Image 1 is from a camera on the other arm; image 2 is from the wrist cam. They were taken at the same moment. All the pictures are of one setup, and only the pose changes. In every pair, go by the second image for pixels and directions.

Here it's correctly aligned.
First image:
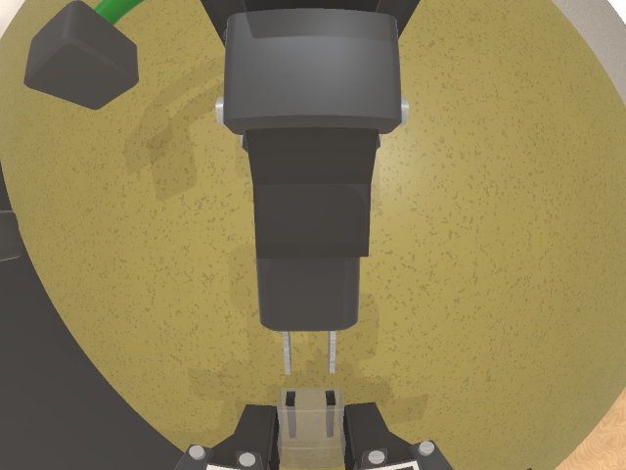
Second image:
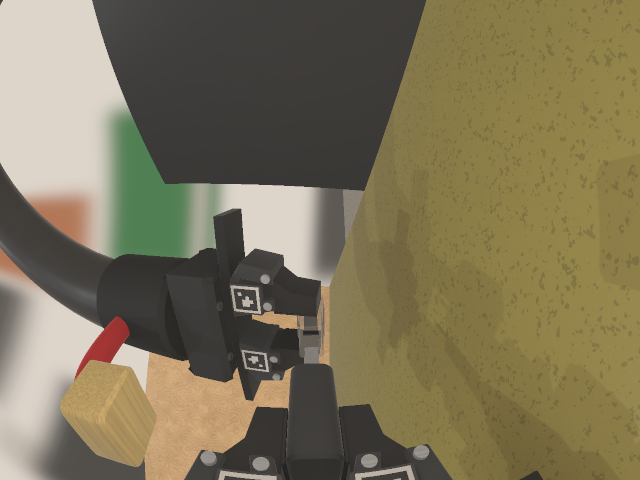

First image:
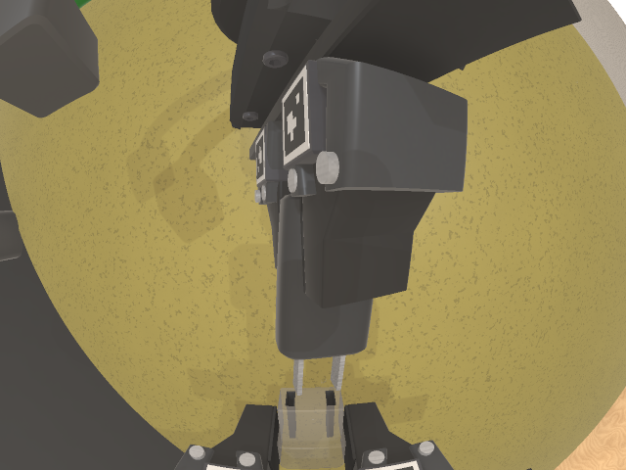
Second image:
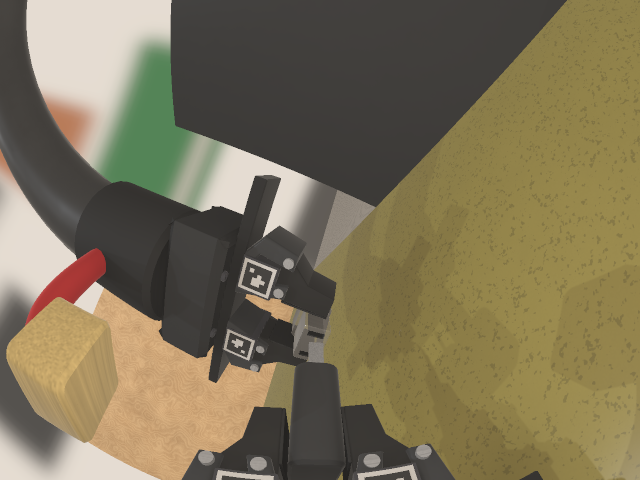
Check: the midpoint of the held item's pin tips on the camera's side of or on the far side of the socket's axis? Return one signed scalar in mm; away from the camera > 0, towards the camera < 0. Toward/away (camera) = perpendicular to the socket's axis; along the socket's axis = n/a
2.7

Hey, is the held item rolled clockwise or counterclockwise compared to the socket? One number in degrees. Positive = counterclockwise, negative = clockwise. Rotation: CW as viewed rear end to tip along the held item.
13.9

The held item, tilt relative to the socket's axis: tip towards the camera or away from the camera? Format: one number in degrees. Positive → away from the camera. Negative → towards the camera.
-3.8
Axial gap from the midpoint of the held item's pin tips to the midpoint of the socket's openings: 2.6 mm
